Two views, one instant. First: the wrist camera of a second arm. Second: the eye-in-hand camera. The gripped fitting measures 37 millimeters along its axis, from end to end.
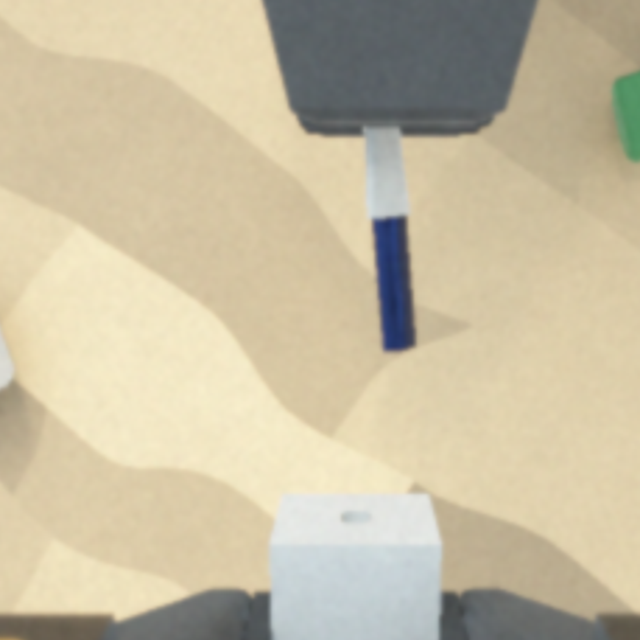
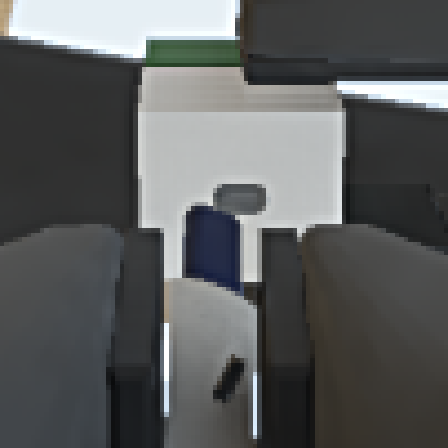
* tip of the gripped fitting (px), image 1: [399, 349]
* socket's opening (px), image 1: [355, 517]
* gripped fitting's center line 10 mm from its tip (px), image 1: [391, 240]
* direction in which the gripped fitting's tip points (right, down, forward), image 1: [0.09, 0.95, 0.30]
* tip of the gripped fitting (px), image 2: [212, 222]
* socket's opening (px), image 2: [240, 199]
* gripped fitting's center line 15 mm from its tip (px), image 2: [212, 325]
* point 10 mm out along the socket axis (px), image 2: [242, 244]
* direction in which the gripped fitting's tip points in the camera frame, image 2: [0.00, -0.42, 0.91]
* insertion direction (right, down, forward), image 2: [0.00, -0.33, 0.94]
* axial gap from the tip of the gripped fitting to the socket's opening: 16.0 mm
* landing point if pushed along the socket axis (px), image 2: [211, 151]
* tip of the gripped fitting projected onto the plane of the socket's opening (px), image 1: [397, 510]
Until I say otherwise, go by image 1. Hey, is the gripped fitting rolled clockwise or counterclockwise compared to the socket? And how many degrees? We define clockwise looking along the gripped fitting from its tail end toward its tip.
24 deg clockwise
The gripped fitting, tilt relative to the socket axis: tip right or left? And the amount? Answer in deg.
5 deg right
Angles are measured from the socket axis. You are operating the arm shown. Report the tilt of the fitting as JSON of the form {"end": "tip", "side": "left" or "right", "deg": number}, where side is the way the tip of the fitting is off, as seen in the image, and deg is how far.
{"end": "tip", "side": "right", "deg": 5}
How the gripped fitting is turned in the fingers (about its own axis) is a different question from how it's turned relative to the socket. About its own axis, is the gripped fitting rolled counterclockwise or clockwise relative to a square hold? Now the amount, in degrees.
24 deg clockwise
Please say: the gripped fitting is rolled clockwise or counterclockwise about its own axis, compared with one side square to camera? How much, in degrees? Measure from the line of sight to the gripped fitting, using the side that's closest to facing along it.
Unclear from this view: probably between 32 deg clockwise and 3 deg clockwise. A closer look or another angle would help.
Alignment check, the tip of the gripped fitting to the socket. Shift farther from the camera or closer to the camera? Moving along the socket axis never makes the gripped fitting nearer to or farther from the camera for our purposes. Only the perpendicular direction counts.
closer
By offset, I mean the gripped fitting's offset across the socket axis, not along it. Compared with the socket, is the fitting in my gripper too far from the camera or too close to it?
It's too far from the camera.
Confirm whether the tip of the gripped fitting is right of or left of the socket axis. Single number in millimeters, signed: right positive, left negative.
4.2
